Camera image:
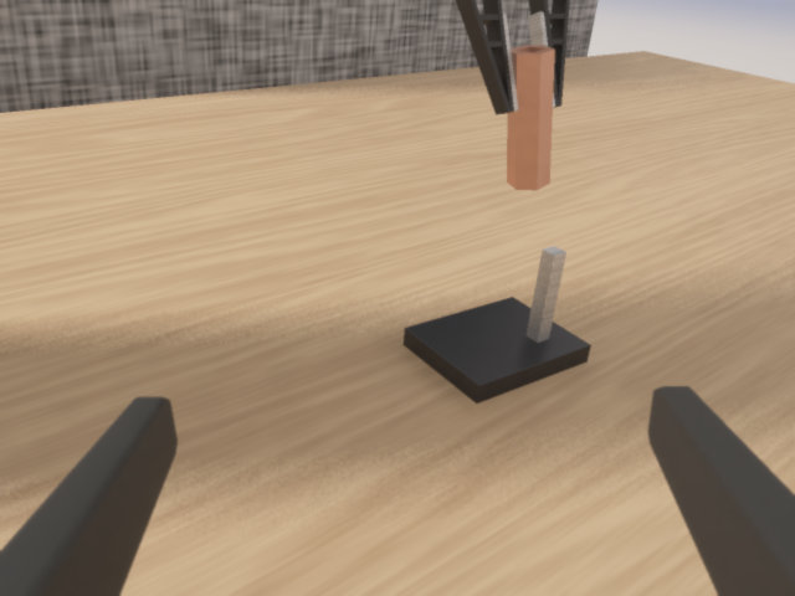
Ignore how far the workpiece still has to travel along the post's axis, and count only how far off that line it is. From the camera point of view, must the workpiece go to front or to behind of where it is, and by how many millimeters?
To front, 15.4 mm

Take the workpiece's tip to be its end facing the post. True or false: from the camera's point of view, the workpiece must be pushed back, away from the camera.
False

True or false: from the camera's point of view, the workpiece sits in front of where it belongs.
False

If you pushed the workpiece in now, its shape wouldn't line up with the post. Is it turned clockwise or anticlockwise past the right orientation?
It's turned anticlockwise past it.

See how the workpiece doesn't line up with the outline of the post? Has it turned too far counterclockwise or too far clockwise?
counterclockwise

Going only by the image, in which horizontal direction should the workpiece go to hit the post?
Rightward

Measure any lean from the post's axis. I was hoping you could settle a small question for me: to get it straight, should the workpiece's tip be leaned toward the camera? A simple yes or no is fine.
Yes

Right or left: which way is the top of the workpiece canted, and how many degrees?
Left, 8 degrees

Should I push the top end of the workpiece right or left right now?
Right

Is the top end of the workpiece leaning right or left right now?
Left
